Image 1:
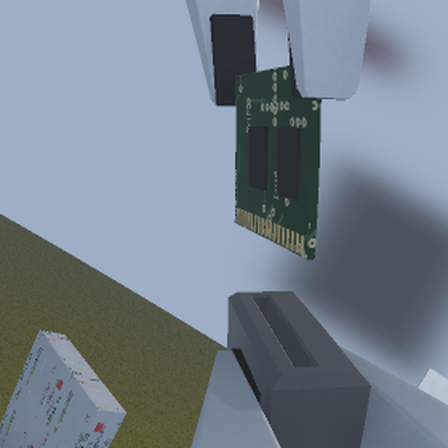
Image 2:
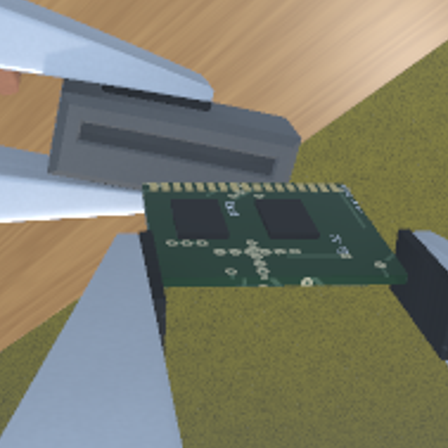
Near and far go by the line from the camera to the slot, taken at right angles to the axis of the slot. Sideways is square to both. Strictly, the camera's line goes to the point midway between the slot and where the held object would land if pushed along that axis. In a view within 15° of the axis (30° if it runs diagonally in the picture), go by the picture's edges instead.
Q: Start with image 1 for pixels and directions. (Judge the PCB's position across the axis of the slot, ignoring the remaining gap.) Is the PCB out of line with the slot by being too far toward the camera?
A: No
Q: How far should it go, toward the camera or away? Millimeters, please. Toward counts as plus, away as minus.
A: +10 mm
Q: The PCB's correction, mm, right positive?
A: 3 mm
